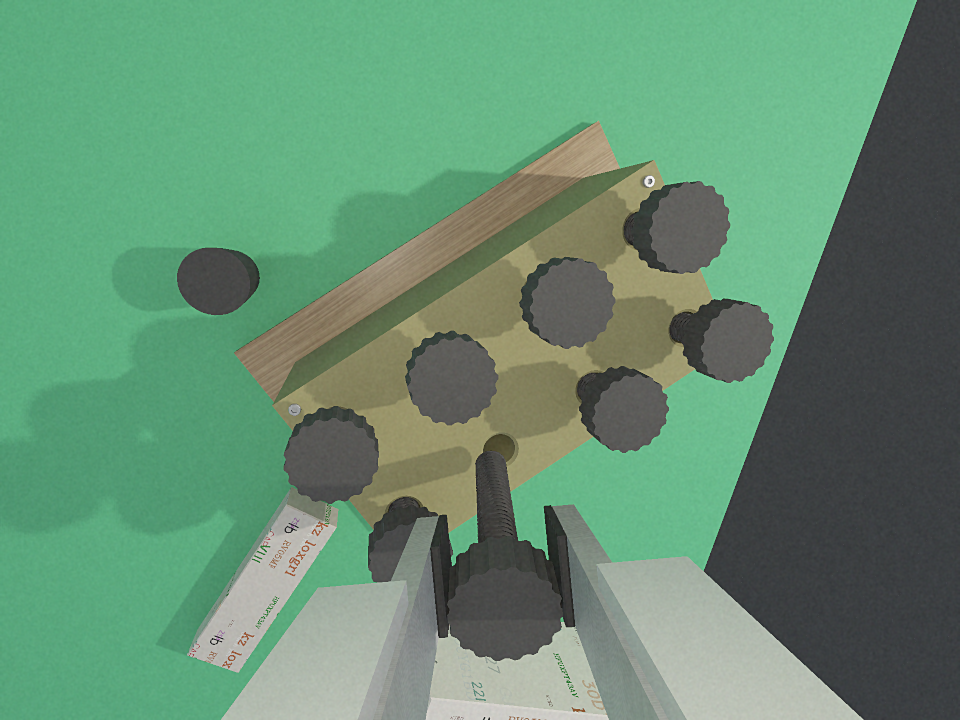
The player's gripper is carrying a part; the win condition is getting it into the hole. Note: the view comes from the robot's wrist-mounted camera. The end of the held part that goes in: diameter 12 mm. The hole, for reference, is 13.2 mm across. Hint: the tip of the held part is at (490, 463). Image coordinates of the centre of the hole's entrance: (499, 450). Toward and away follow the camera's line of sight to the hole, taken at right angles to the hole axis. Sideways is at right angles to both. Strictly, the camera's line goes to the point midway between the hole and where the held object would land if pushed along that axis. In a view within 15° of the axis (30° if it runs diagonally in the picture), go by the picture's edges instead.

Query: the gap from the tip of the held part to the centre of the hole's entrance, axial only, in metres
0.009 m

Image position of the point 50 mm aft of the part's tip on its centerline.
(499, 552)

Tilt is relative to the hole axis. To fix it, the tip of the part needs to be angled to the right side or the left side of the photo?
It needs to be angled to the left side.

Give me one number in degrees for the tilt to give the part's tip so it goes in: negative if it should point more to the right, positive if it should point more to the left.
+12°

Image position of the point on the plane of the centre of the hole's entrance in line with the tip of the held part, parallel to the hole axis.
(485, 453)

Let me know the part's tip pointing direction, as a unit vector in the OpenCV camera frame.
[-0.01, -0.32, 0.95]

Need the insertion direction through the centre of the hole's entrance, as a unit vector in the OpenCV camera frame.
[-0.20, -0.25, 0.95]
